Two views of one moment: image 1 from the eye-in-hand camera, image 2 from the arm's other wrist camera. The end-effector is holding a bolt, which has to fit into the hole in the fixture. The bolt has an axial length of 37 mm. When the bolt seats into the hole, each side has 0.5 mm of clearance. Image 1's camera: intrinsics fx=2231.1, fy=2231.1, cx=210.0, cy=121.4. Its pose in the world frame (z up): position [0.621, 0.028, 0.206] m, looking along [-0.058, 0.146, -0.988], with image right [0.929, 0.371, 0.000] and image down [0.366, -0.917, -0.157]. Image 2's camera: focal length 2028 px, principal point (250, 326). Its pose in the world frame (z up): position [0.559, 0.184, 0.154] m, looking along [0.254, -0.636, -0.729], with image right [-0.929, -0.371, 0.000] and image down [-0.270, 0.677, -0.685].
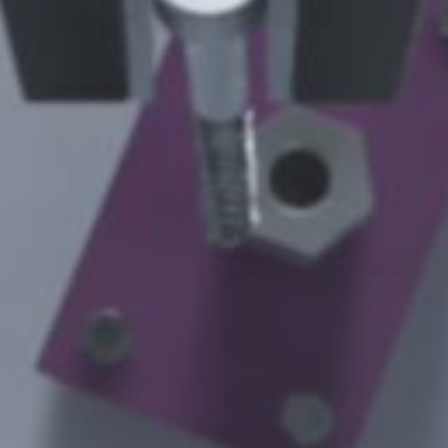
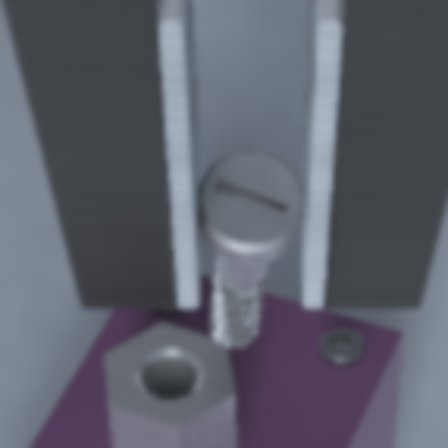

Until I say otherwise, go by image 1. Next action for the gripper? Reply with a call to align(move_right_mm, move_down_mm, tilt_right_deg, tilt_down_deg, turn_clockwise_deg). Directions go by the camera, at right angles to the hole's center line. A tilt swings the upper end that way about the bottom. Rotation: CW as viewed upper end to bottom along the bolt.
align(6.6, -4.6, 3, 26, 0)
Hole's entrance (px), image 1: (300, 178)
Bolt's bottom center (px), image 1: (229, 224)
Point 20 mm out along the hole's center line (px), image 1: (309, 147)
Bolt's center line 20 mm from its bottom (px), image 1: (219, 97)
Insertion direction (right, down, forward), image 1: [0.00, 0.16, 0.99]
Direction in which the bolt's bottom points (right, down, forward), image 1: [0.05, 0.58, 0.82]
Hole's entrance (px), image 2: (169, 374)
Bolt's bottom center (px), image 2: (233, 326)
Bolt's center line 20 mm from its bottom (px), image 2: (242, 263)
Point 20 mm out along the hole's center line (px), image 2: (163, 234)
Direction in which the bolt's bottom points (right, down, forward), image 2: [-0.05, 0.29, 0.95]
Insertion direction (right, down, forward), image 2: [0.00, 0.68, 0.73]
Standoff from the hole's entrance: 2 mm
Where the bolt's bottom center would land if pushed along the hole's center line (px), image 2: (233, 341)
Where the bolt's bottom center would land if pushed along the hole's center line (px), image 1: (229, 227)
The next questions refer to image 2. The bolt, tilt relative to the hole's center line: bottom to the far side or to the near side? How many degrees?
26.2° to the far side
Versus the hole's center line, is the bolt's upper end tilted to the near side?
Yes
